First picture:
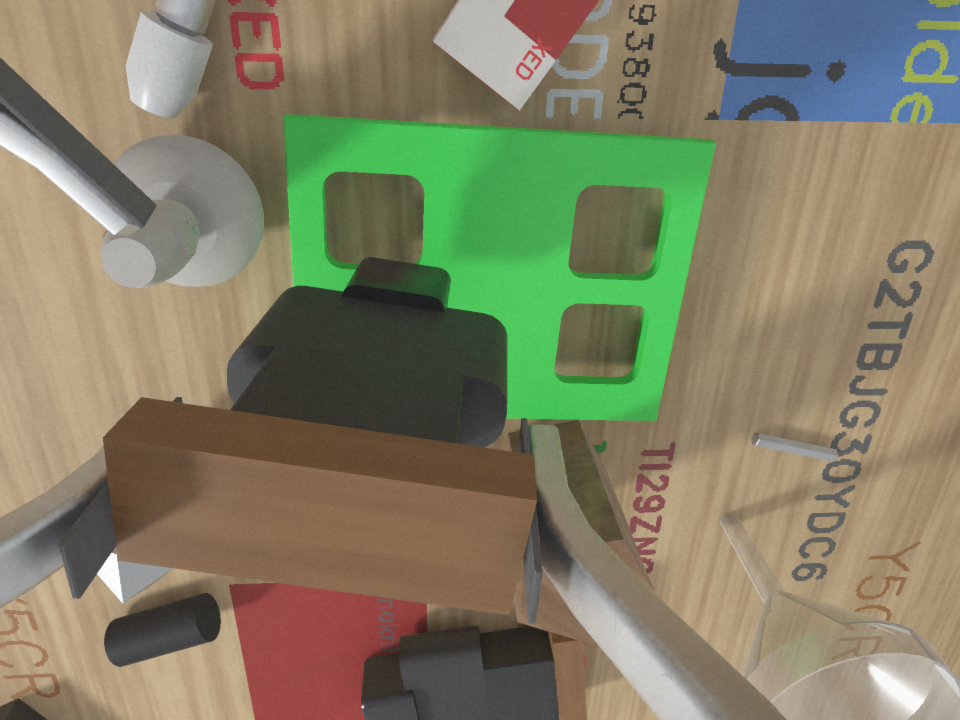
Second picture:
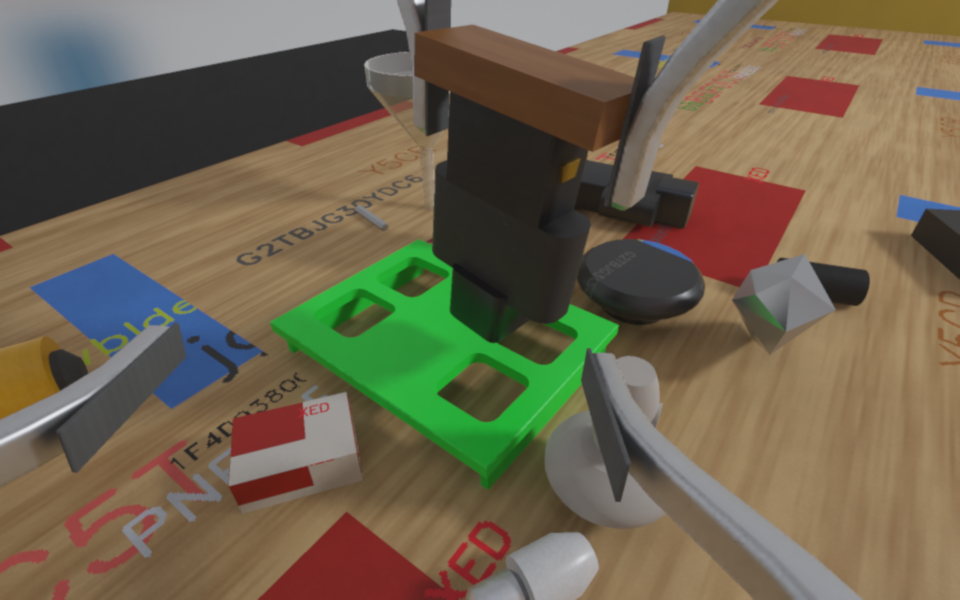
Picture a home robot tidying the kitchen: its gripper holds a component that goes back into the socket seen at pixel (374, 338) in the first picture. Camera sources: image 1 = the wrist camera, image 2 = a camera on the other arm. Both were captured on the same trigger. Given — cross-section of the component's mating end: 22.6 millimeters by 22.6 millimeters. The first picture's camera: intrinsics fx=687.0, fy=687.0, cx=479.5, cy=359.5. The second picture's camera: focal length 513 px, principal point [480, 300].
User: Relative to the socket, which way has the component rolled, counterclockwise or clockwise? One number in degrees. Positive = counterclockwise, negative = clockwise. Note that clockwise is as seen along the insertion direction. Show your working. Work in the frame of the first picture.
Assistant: Across its leading end, its midline runs from [359, 297] to [444, 310]
Matched to the socket, that would run from [359, 300] to [445, 306]
So it's rolled about 5° clockwise
Answer: -5

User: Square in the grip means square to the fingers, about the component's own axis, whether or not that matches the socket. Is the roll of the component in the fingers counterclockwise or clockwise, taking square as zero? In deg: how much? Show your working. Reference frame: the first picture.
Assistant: Across its leading end, its midline runs from [359, 297] to [444, 310]
Square in the fingers, that would run from [359, 300] to [445, 306]
So it's rolled about 5° clockwise
Answer: Clockwise, 5°

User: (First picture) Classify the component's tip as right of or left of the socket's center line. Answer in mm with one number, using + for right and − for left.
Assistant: 6.2

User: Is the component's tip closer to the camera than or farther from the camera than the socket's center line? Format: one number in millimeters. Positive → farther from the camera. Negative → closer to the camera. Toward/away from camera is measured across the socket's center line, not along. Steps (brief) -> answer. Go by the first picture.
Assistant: The first picture: leading end at [402, 303], socket at [374, 338]
The second picture: leading end at [491, 314], socket at [536, 335]
Let g be the gap along the axis, d the offset away from the first picture's camera, and s the offset to the right in the first picture
s ≈ 6.2 mm
In the first picture it looks -9.6 mm out along the axis: 0.43 g + 0.9 d - 0.03 s = -9.6
In the second picture it looks 5.7 mm out along the axis: 0.77 g + 0.52 d + 0.38 s = 5.7
Solving: g = 16.8 mm, d = -18.5 mm
Answer: -18.5
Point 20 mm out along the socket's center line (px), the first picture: [369, 371]
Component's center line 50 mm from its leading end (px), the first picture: [364, 407]
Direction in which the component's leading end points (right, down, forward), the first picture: [0.04, -0.45, 0.89]
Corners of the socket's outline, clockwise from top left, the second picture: [488, 339], [527, 306], [582, 332], [546, 368]
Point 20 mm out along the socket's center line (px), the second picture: [539, 292]
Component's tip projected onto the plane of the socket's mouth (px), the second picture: [490, 351]
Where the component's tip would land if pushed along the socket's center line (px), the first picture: [403, 279]
